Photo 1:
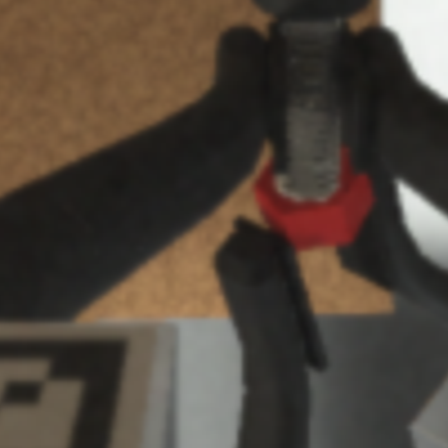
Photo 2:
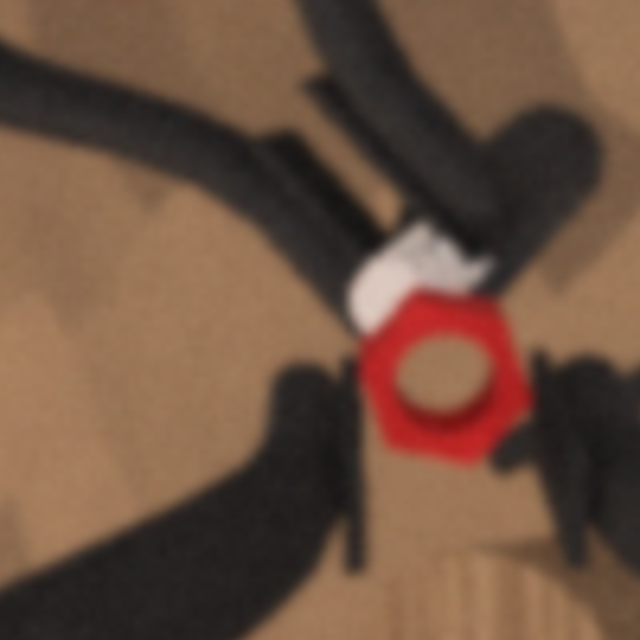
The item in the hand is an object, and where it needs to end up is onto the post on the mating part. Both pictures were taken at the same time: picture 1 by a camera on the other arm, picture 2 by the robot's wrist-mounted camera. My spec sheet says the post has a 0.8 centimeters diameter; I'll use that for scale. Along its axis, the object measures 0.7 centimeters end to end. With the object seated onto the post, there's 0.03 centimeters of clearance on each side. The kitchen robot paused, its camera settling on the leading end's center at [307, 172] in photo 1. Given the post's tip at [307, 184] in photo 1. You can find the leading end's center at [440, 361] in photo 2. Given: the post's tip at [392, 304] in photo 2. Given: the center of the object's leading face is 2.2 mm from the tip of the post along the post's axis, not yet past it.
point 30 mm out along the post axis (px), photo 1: [303, 389]
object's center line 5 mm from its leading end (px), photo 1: [315, 201]
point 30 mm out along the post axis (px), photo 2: [274, 413]
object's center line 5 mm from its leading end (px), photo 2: [444, 378]
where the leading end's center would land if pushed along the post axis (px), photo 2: [447, 354]
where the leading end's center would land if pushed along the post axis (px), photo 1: [307, 157]

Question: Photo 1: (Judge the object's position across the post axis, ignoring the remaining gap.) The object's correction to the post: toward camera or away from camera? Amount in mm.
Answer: Toward camera, 6.5 mm.

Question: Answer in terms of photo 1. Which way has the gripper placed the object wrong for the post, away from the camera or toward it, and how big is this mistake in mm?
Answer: Away from the camera, 6.5 mm.

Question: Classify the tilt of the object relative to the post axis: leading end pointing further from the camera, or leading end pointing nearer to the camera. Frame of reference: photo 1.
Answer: nearer

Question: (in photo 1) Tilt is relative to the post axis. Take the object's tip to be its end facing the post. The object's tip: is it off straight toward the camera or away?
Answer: Toward, by 13°.

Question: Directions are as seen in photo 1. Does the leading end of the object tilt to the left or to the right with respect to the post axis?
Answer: left

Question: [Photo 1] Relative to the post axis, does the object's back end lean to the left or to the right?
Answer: right
